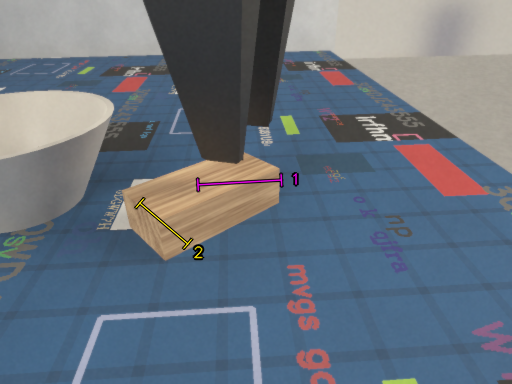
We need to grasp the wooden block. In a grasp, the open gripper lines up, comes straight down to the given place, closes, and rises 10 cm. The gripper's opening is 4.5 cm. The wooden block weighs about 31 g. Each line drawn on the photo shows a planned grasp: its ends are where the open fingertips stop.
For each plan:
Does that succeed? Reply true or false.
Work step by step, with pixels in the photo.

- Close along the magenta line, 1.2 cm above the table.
Open fingertips: (198, 184) and (281, 180)
Way in: a finger hits the wooden block at (194, 177).
Answer: false
